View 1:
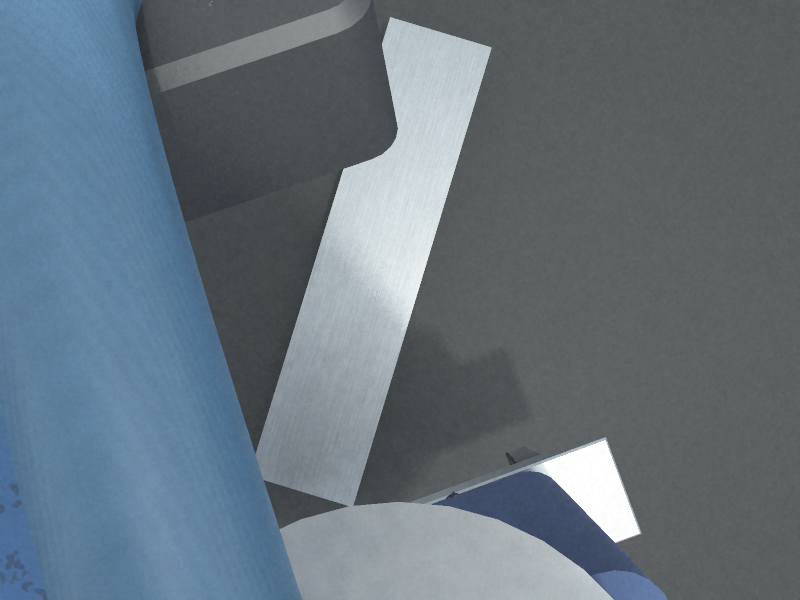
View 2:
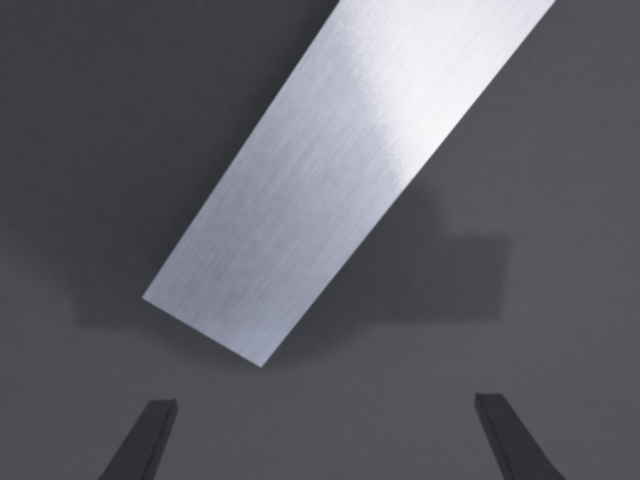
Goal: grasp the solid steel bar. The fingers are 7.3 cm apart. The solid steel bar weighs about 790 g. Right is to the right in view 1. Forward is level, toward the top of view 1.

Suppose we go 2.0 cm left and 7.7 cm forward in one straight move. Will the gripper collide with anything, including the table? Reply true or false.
false
